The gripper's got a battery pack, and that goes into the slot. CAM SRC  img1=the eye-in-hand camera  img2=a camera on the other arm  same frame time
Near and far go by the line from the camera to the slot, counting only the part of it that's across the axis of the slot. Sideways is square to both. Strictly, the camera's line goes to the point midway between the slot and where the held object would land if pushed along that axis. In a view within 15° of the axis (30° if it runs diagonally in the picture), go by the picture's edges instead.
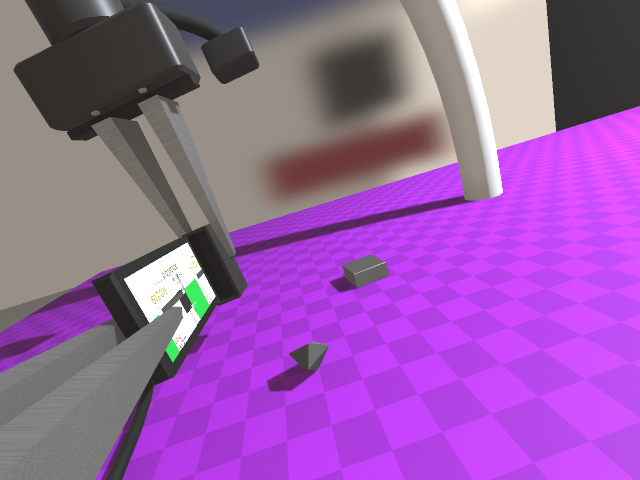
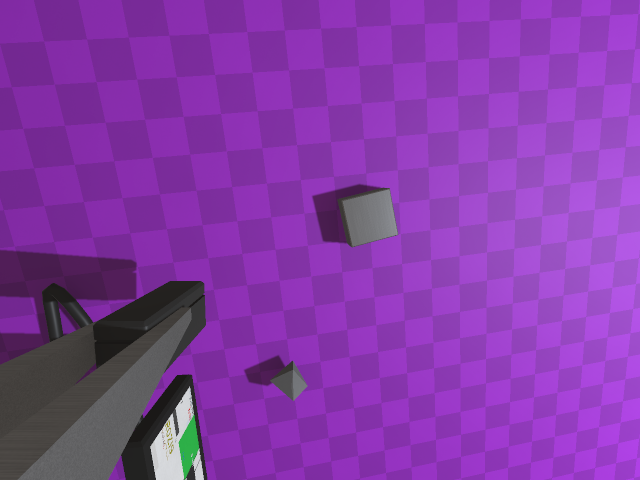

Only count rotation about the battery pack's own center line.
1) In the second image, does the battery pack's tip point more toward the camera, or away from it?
toward

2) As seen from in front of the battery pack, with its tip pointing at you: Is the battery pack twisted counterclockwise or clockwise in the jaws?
clockwise
